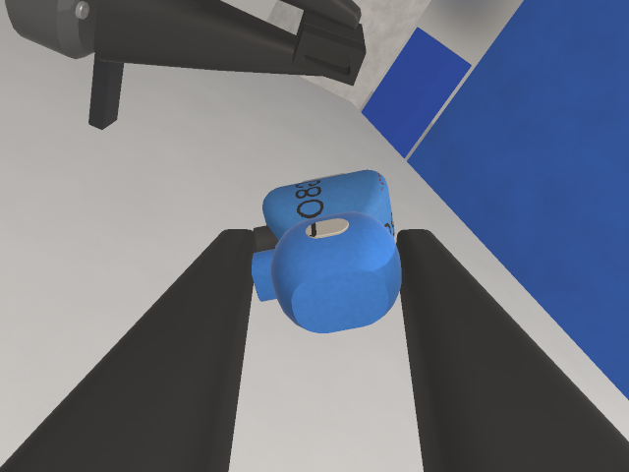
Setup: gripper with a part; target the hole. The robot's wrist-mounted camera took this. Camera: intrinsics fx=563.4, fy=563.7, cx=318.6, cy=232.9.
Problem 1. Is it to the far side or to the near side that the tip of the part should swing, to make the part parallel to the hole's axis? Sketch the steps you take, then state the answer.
If it were straight, the part would be seen about 33° from end-on
It's seen about 24° from end-on
Its tail end leans 33 - 24 = 9° to the near side, so its tip points to the far side
=> Near side
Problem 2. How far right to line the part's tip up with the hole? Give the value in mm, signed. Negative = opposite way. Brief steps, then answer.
Tip at (325, 186), hole at (328, 59)
Gap along the axis ≈ 58.3 mm
Pushed straight in, it lands at (325, 68)
Its miss has a component of 3.2 px left
Scale that way ≈ 3.74 px/mm
Offset = 3.2 / 3.74 = 0.9 mm
=> 0.9
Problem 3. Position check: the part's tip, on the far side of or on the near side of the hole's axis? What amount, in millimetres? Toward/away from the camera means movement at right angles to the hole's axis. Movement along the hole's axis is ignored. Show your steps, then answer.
Tip at (325, 186), hole at (328, 59)
Gap along the axis ≈ 58.3 mm
Pushed straight in, it lands at (325, 68)
Its miss has a component of 8.8 px to the far side
Scale that way ≈ 3.65 px/mm
Offset = 8.8 / 3.65 = 2.4 mm
=> Far side, 2.4 mm
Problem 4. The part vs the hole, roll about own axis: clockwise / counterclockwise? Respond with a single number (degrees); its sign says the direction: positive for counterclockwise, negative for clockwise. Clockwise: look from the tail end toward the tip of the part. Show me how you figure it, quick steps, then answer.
Across its tip, its midline runs from (295, 192) to (354, 180)
Matched to the hole, that would run from (296, 178) to (353, 194)
So it's rolled about 29° counterclockwise
=> 29
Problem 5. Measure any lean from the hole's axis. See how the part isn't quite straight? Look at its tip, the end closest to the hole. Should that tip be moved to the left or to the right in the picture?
Right
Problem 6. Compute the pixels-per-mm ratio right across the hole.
3.8
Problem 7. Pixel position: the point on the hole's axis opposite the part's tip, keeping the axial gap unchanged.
(329, 175)
